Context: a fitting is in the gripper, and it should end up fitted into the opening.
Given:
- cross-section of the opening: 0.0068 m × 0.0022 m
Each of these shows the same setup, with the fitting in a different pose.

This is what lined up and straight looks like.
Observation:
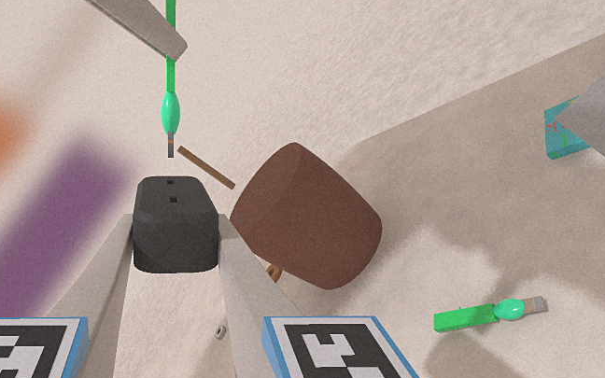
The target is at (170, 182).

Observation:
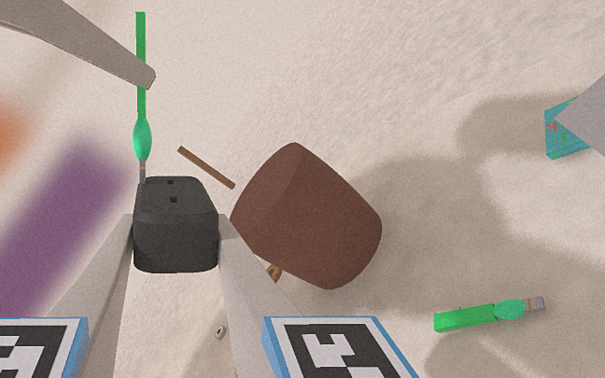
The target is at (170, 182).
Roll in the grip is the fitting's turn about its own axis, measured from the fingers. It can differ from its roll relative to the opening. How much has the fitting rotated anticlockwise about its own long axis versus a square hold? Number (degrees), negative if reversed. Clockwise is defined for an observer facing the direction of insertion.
0
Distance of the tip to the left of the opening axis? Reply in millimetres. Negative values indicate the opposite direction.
+10.1
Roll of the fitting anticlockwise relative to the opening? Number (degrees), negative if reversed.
0

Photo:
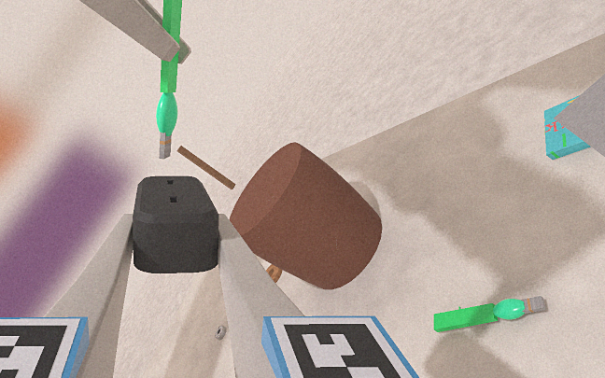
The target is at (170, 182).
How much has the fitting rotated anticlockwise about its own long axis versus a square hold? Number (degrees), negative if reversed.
0
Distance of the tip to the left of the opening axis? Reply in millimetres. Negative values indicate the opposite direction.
+2.1
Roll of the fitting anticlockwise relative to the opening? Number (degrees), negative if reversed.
-22

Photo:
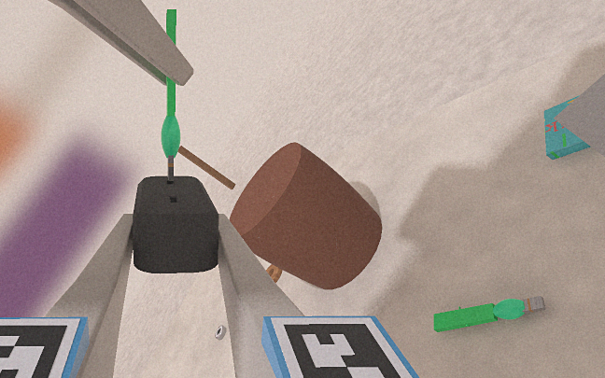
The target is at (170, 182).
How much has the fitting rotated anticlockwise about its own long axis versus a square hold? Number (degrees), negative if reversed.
-19
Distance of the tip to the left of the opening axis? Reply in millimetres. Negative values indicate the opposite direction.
-0.1
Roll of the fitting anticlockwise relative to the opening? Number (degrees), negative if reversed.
0

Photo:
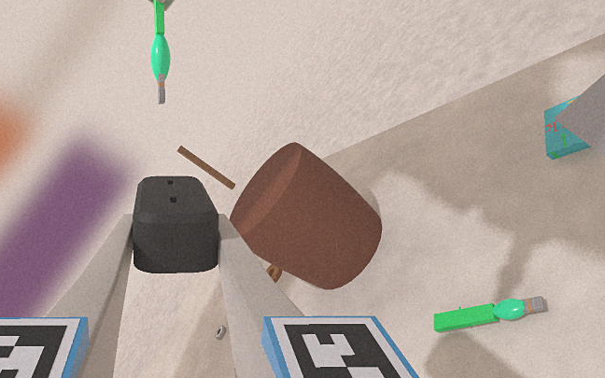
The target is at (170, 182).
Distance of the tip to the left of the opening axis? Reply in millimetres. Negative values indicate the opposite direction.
+3.1
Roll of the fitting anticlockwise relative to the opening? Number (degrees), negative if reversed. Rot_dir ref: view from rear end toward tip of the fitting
+4

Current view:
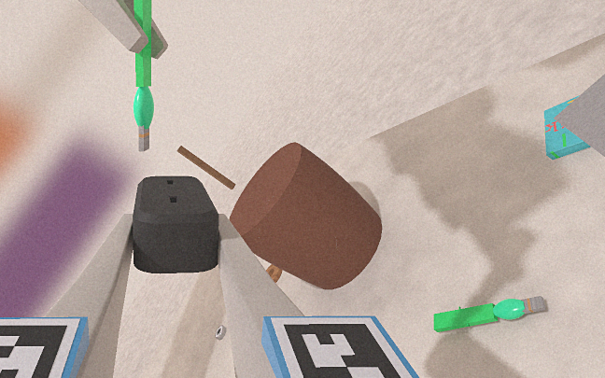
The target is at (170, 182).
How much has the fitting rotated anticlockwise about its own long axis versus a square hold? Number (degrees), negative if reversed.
+14
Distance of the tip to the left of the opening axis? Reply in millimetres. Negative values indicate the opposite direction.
+9.6
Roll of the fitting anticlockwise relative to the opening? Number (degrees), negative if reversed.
-17

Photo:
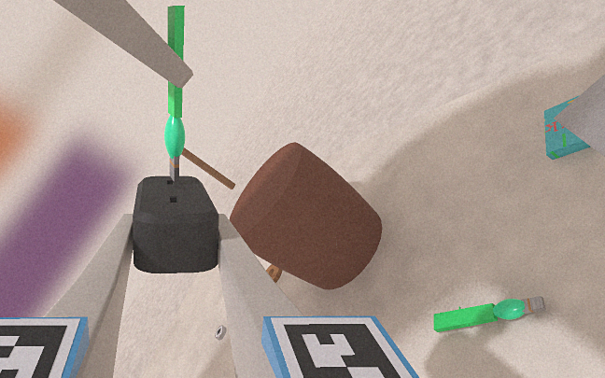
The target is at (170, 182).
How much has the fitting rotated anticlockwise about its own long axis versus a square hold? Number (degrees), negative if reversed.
+11
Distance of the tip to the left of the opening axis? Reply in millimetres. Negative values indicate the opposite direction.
-1.4
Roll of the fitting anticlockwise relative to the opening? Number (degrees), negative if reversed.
+11

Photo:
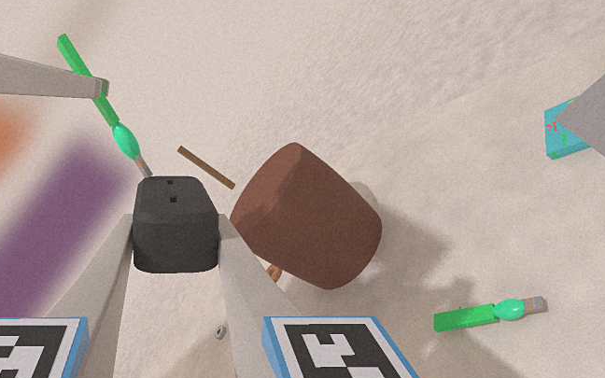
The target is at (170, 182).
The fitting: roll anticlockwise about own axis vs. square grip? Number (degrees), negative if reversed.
+25
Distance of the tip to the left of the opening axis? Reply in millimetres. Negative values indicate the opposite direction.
+7.9
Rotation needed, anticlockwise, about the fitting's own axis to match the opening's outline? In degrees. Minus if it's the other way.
-18
